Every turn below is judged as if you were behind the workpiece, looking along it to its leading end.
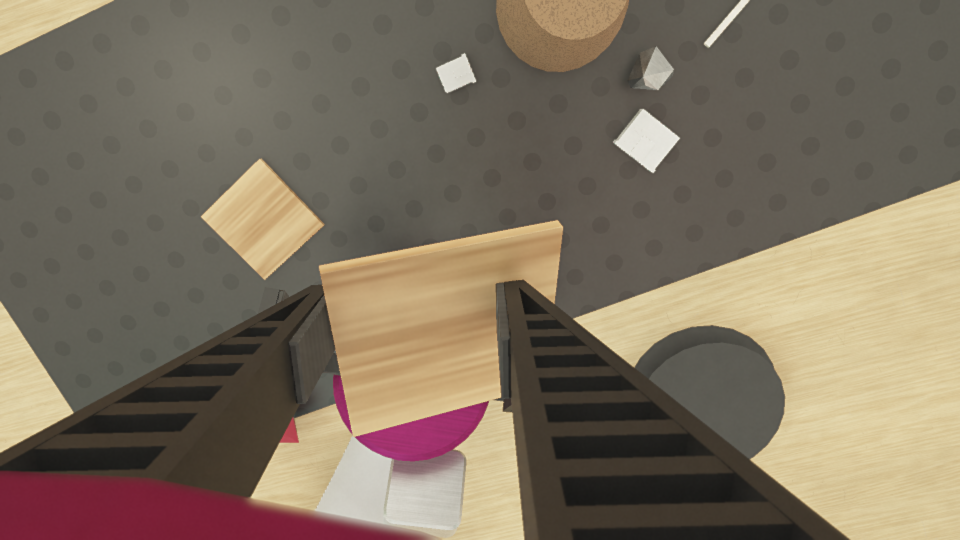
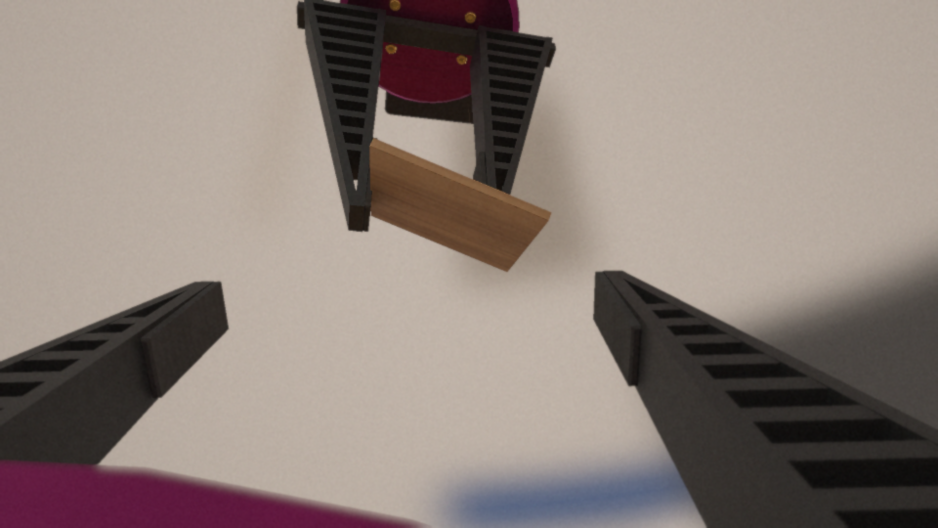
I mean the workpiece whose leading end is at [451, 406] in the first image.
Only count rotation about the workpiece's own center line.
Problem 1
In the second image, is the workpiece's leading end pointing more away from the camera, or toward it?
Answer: Toward
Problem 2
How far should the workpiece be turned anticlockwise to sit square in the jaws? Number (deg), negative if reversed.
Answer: -18
